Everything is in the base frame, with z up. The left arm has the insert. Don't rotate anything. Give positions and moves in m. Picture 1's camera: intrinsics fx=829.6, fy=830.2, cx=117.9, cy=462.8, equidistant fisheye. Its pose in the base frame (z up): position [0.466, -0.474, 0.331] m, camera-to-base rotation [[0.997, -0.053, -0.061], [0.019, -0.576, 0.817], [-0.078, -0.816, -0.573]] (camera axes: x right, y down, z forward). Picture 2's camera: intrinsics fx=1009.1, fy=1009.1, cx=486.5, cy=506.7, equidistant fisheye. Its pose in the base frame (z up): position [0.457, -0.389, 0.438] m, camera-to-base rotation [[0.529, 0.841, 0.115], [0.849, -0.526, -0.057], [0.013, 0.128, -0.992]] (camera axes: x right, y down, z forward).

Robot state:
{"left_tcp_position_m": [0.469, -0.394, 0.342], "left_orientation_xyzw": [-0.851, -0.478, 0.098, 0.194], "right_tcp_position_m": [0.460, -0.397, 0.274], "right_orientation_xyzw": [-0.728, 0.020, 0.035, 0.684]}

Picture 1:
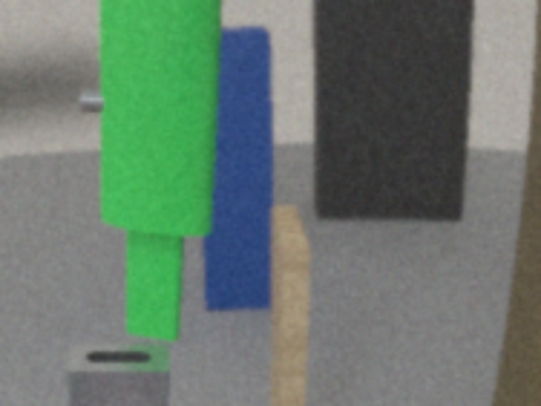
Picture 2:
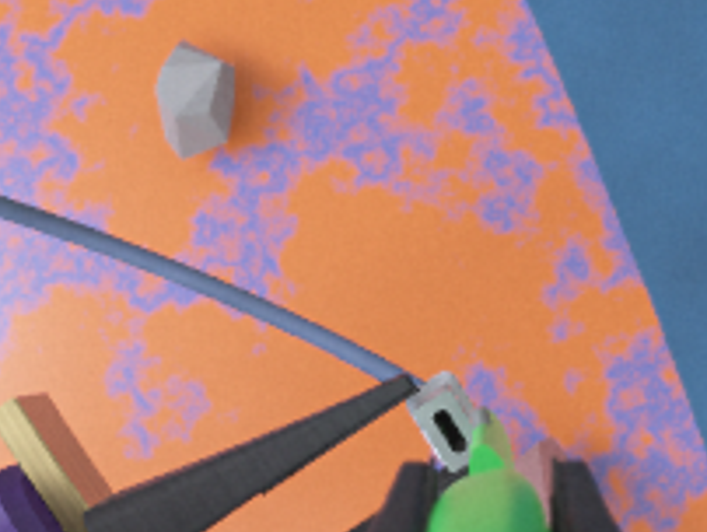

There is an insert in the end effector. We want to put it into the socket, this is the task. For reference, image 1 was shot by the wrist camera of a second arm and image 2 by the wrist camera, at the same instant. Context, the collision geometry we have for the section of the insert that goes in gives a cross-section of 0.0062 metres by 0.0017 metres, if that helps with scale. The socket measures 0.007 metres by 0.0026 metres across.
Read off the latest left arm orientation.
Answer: [-0.851, -0.478, 0.098, 0.194]
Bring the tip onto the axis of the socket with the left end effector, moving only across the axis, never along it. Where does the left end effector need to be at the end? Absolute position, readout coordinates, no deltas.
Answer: [0.465, -0.399, 0.342]
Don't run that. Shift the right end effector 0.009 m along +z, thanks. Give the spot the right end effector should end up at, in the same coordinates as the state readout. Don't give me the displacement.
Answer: [0.460, -0.397, 0.283]
